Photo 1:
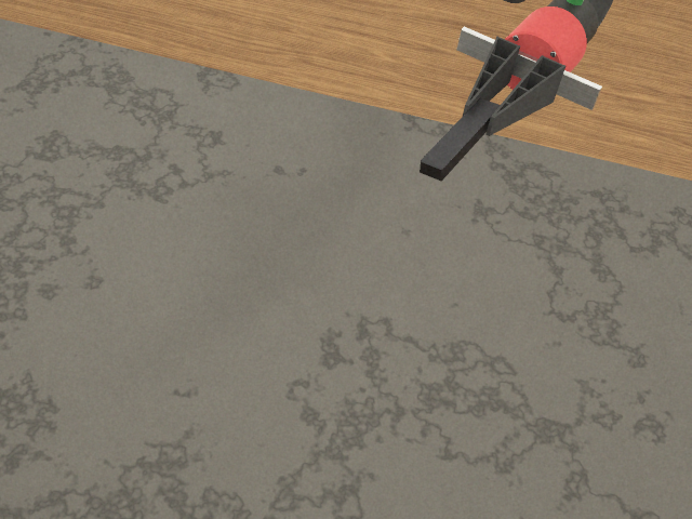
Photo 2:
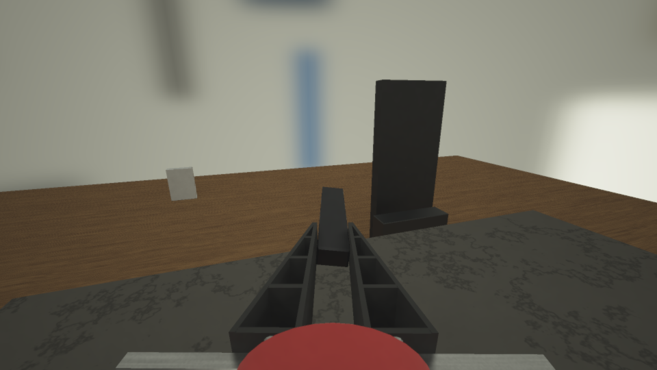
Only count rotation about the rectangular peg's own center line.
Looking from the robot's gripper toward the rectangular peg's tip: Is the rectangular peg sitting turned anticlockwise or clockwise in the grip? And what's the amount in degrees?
6 deg clockwise

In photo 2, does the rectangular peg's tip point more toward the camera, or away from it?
away
